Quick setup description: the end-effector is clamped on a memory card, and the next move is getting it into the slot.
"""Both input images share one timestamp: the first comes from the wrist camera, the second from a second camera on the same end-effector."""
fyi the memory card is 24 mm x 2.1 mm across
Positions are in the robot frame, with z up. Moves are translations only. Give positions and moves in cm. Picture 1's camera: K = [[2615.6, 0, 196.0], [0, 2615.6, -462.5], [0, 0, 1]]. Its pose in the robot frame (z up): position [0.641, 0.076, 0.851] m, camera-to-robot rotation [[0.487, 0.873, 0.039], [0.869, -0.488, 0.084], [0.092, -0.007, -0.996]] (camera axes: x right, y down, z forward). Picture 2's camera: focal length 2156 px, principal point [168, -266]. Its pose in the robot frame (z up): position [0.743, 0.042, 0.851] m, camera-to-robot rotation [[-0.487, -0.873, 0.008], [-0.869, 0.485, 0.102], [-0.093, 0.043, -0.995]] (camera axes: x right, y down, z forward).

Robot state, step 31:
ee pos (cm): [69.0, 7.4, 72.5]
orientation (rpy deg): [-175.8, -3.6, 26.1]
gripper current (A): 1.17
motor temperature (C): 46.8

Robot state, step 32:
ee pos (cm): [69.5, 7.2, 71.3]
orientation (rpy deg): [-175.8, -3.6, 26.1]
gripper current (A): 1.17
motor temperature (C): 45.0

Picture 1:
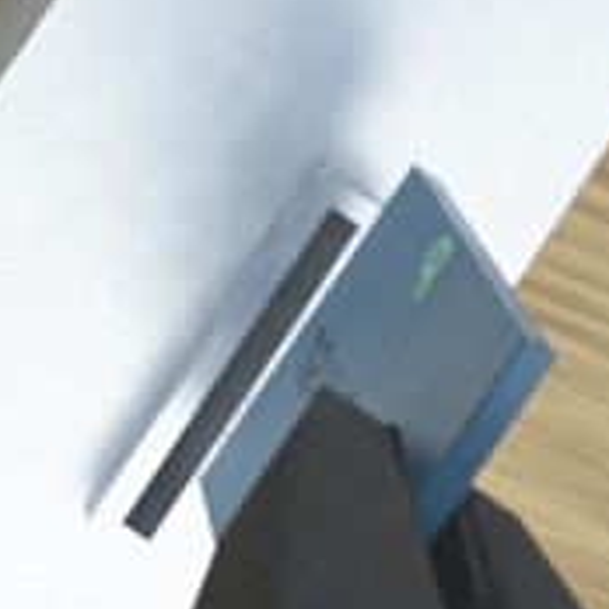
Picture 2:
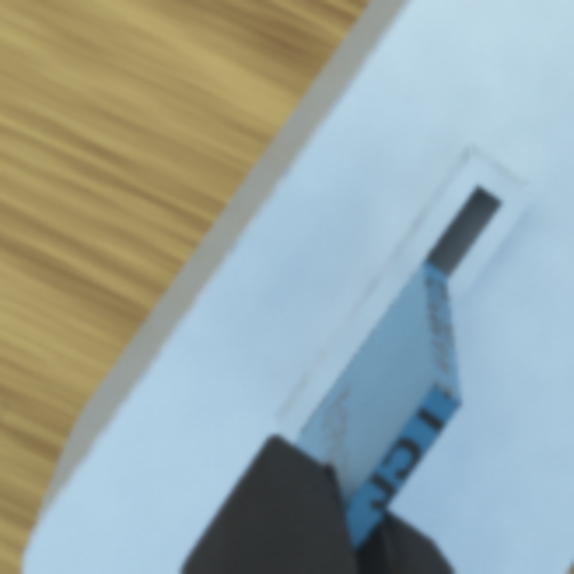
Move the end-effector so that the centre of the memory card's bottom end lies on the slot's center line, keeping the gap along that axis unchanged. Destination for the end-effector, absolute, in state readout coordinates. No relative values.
[69.7, 6.6, 71.3]
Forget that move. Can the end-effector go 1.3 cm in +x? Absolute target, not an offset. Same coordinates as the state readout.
[70.8, 7.2, 71.3]
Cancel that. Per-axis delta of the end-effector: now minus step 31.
[0.5, -0.2, -1.2]
